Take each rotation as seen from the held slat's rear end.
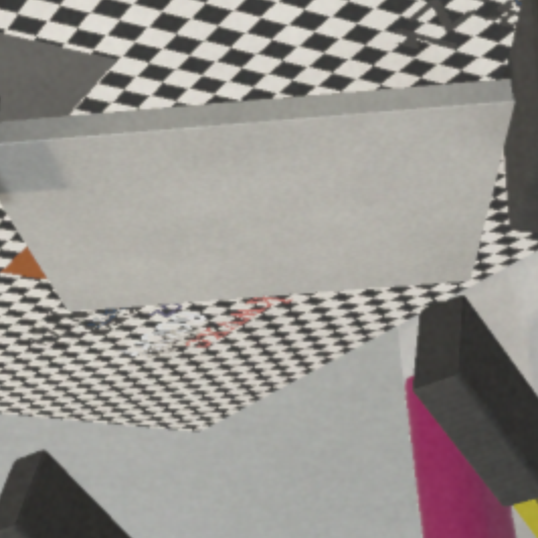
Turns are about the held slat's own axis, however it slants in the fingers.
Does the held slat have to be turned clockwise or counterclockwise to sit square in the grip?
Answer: clockwise

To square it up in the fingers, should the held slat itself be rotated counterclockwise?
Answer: no
